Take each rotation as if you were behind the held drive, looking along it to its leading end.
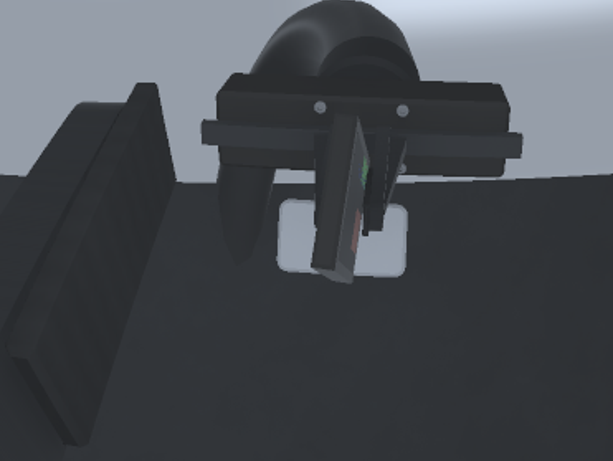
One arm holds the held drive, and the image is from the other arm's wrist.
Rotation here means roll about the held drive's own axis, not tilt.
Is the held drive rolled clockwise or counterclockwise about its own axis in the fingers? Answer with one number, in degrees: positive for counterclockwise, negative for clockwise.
+5
